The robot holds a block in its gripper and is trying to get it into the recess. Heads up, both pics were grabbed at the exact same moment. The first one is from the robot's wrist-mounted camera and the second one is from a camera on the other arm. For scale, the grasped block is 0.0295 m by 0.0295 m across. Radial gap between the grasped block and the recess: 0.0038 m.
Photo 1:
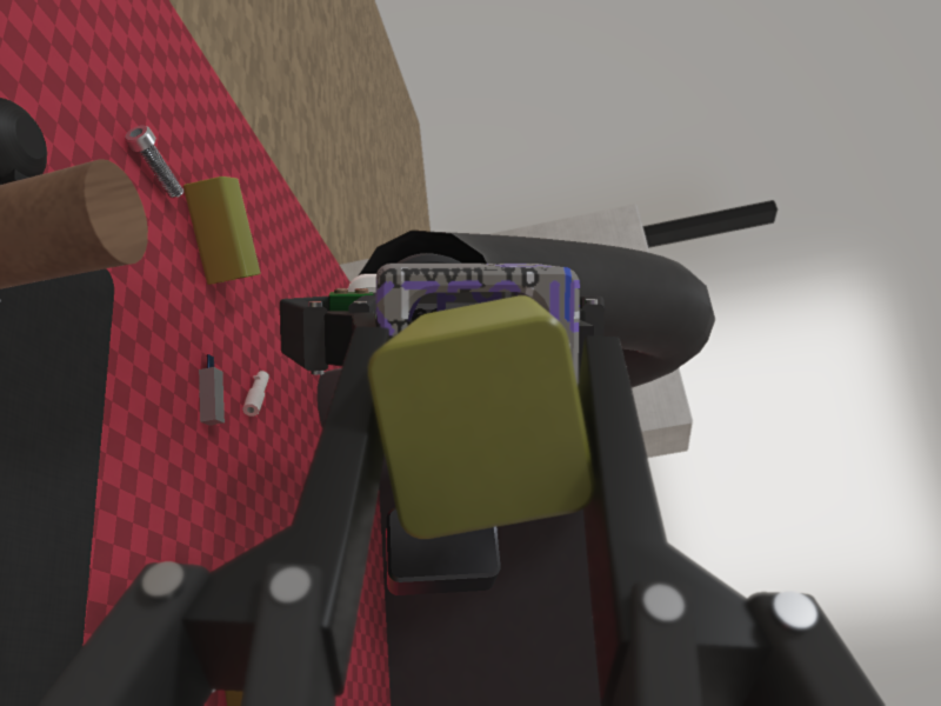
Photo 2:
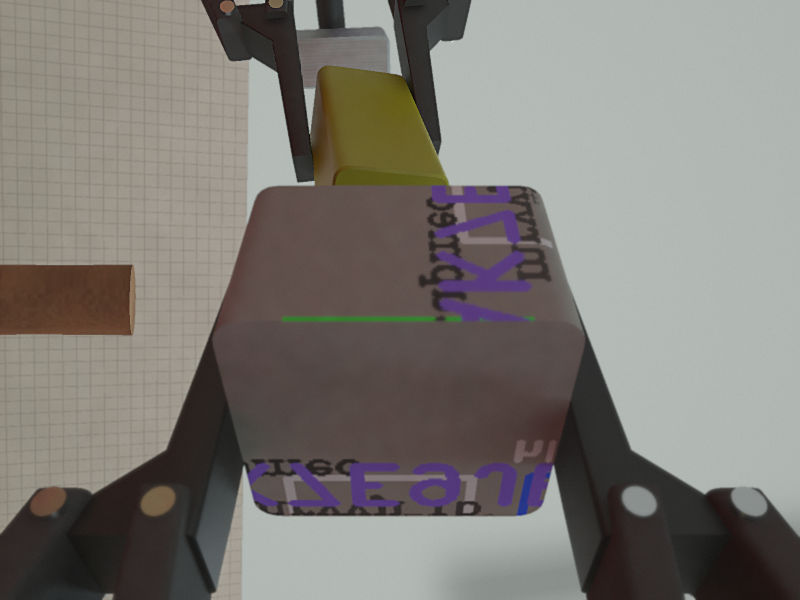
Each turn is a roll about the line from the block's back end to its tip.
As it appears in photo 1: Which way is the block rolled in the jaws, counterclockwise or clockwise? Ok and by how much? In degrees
13° counterclockwise
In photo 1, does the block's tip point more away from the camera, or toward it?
away
